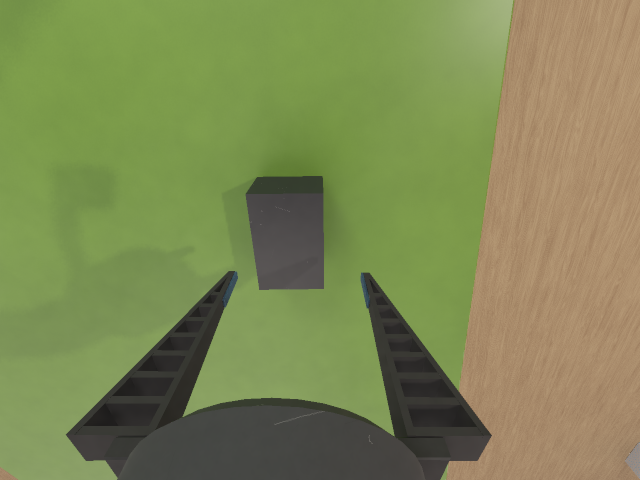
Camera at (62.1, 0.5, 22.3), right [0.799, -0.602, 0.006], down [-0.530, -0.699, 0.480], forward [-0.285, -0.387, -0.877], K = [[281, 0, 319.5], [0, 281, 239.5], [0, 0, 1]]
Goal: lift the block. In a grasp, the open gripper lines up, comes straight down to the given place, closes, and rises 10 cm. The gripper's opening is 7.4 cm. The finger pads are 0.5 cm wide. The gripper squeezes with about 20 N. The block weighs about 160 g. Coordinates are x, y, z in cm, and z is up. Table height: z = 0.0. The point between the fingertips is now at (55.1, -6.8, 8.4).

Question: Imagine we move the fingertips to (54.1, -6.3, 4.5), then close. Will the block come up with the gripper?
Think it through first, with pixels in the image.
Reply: Open fingertips: (235, 245) and (337, 246)
Their height above the table: 4.5 cm
Way in: clear.
Between the pads: nothing. They close 0.4 cm short of it.
Answer: No
